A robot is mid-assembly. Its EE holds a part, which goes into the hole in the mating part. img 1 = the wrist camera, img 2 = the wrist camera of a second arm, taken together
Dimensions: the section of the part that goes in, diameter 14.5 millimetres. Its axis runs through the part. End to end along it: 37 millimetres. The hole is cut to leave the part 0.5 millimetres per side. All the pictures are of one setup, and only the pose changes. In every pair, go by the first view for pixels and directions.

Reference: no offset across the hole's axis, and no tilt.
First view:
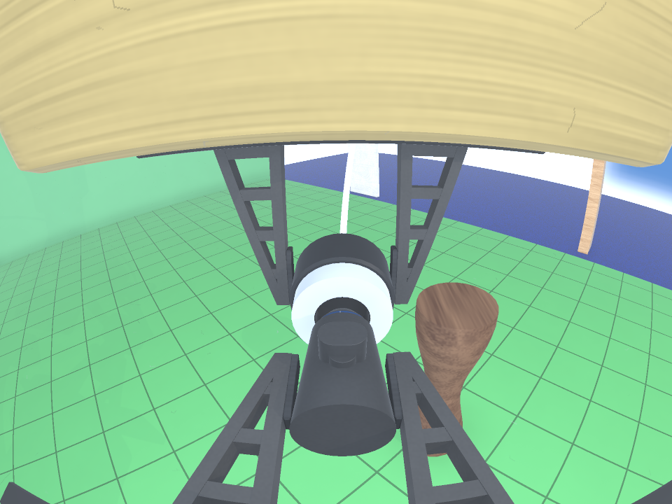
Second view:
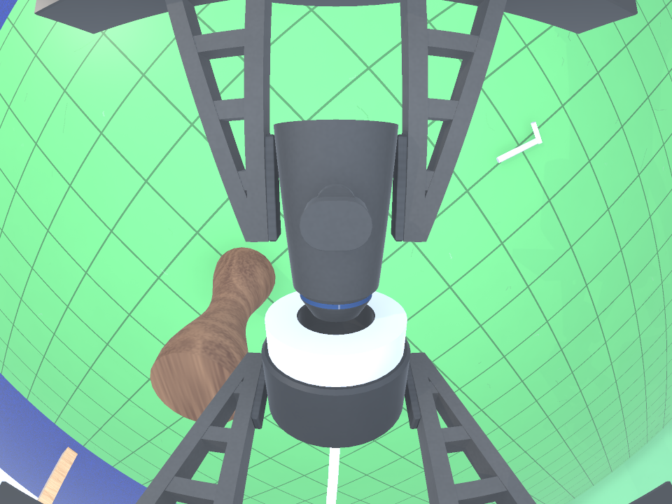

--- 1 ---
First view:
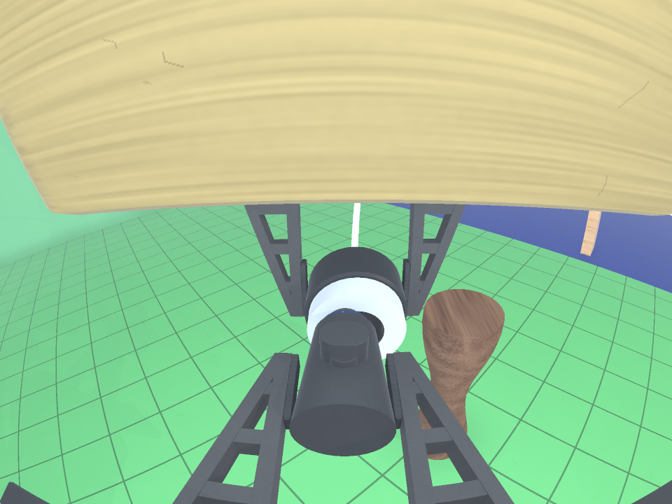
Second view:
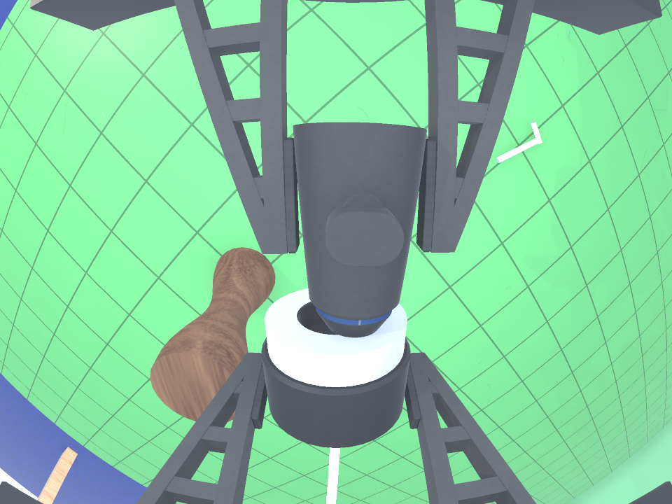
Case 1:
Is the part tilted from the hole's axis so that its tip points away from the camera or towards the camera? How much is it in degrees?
0°
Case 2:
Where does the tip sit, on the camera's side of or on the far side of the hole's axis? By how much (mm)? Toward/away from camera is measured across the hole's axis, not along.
4.6 mm to the camera's side
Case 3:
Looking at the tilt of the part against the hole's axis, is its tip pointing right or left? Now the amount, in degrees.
1° right
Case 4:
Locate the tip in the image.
(345, 321)
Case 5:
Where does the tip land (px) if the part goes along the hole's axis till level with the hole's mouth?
(345, 321)

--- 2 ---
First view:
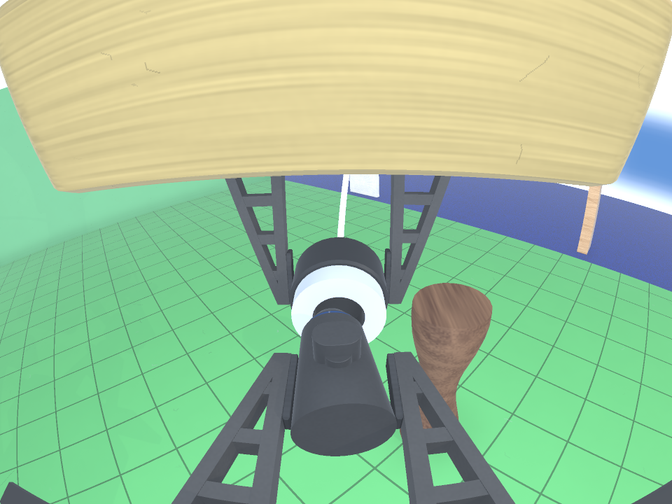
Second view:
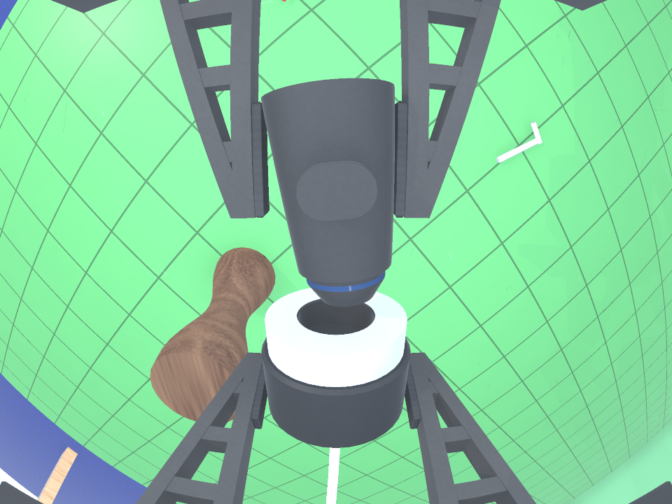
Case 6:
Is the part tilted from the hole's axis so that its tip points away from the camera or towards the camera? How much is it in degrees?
0°
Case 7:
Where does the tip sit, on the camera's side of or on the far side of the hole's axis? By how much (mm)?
4.0 mm to the camera's side
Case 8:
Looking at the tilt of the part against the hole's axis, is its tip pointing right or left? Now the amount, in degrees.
6° left
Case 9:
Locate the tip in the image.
(330, 321)
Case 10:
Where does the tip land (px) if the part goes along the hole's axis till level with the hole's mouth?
(331, 307)

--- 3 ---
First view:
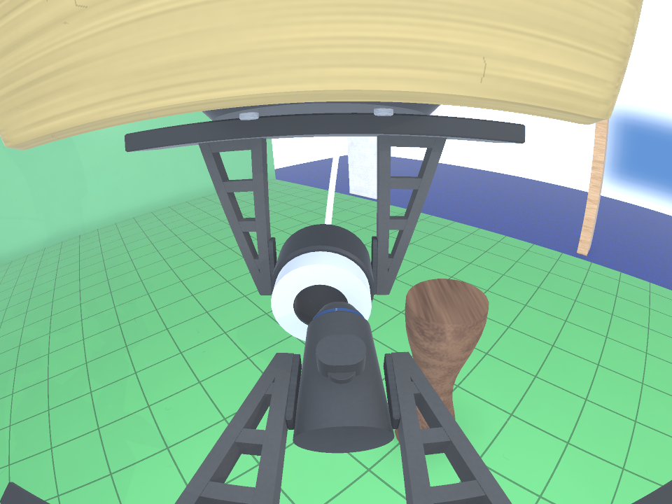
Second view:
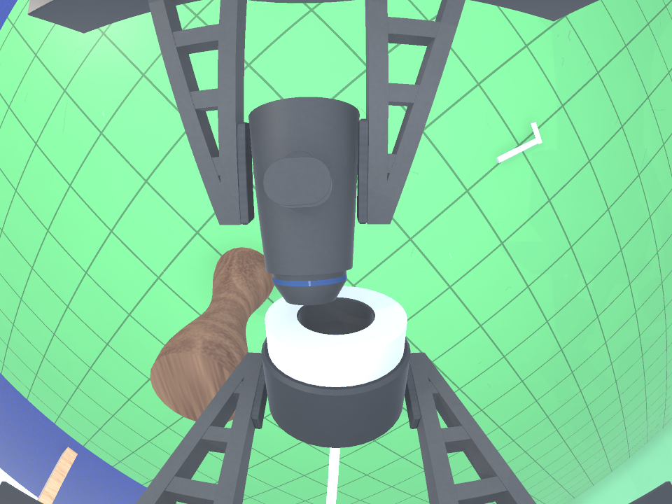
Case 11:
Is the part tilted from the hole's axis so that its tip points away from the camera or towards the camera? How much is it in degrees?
13° towards
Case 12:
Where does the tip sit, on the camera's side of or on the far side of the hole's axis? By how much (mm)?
1.5 mm to the camera's side
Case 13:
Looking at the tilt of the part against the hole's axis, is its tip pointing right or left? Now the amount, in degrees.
3° left
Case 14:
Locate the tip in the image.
(338, 312)
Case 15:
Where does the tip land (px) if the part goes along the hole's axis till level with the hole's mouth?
(338, 304)

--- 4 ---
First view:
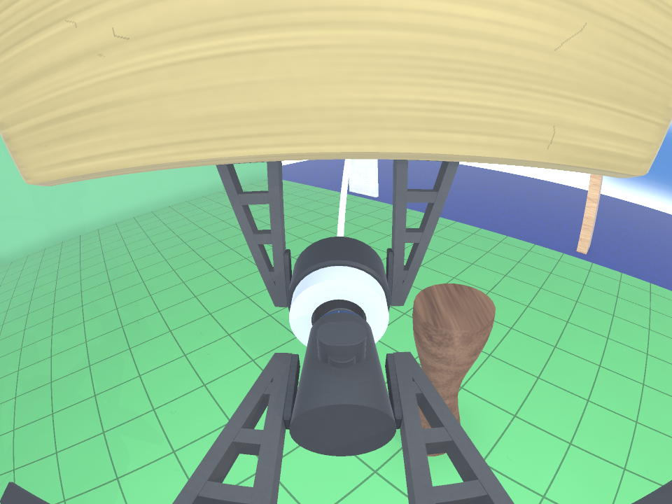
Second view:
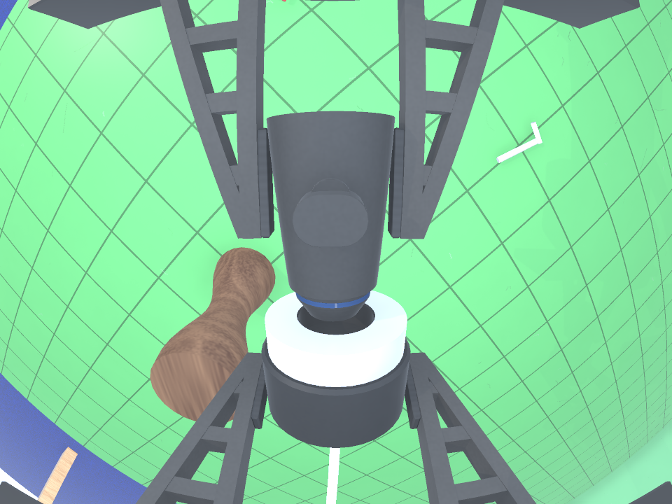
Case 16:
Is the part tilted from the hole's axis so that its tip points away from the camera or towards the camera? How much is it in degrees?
0°
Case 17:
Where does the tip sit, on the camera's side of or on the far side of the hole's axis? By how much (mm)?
1.7 mm to the camera's side
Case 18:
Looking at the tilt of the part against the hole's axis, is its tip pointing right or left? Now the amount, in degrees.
1° left
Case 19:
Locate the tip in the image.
(340, 321)
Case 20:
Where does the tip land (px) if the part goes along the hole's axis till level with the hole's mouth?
(340, 317)
